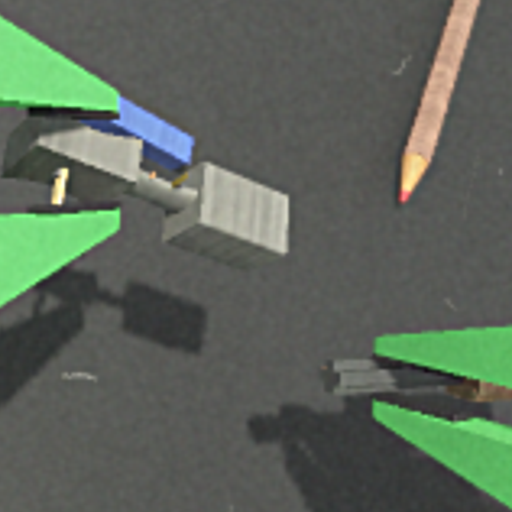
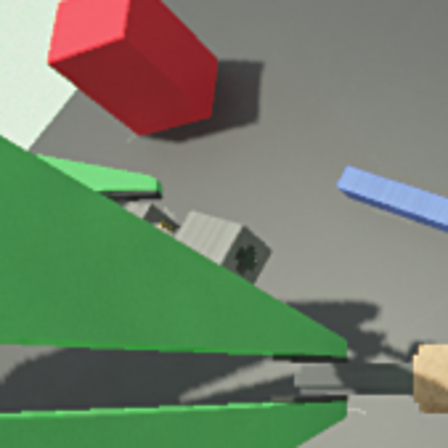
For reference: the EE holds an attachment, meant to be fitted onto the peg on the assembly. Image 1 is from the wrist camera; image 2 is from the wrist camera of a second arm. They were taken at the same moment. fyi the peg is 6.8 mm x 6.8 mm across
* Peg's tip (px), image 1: [329, 376]
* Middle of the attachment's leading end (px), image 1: [267, 234]
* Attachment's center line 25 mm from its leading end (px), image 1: [159, 192]
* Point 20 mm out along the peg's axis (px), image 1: [245, 382]
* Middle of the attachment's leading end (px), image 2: [246, 259]
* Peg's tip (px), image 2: [304, 379]
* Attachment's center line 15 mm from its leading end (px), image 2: [207, 247]
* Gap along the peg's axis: 17 mm
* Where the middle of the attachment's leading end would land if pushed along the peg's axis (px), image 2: [298, 252]
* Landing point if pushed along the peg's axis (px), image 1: [340, 235]
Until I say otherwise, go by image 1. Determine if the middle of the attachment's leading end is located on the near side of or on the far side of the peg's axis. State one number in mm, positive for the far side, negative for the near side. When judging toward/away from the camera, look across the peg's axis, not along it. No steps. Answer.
-6
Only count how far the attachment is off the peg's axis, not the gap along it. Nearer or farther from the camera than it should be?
nearer
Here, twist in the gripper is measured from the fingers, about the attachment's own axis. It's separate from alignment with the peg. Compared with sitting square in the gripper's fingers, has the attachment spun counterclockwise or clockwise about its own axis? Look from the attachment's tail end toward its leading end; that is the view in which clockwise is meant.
Counterclockwise
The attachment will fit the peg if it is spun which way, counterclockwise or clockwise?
clockwise
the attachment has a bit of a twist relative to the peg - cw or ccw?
ccw
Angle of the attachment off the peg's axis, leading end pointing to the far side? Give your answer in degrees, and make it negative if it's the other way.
3
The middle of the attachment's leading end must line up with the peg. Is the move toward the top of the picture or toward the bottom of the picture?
Down
